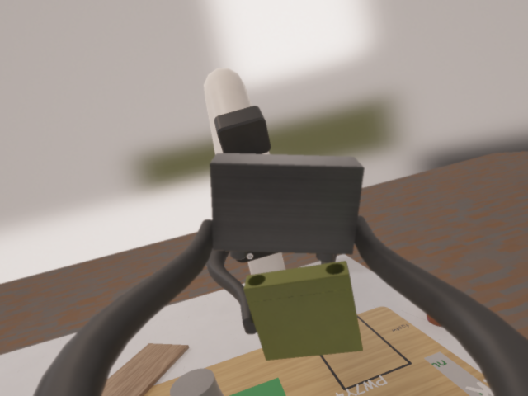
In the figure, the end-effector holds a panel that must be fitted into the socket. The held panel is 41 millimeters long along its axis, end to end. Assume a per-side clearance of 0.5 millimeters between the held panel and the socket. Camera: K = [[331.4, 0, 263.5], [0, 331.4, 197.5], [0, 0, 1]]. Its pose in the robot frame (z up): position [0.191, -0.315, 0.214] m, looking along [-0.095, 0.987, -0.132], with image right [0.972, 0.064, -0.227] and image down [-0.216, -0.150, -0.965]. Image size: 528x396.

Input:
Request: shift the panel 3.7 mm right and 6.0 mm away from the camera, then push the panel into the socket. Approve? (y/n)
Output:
No. Tilt the panel's rear end 15 degrees left and 2 degrees away from the camera, pivoting on its leading end. Roll it 4 degrees clockwise, as seen from its rear end. Then make that move, and push it straight in.
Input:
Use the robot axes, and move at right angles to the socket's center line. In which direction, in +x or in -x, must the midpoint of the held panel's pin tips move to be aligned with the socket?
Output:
+x
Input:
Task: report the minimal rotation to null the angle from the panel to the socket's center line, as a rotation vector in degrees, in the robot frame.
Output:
[-1, -15, -3]
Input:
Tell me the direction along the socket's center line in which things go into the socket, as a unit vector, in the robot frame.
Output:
[0.00, 0.21, -0.98]
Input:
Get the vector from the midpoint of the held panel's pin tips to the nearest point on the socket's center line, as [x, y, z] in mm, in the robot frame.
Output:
[3.2, 6.1, 1.3]
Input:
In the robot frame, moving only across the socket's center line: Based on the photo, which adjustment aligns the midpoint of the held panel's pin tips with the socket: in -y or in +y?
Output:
+y
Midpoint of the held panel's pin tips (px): (281, 256)
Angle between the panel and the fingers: 90 degrees
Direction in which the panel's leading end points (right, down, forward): [-0.02, 0.93, 0.37]
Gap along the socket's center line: 13.6 mm
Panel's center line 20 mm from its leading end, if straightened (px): (270, 212)
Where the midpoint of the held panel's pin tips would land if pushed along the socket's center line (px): (288, 284)
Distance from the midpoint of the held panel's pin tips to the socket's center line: 7.0 mm
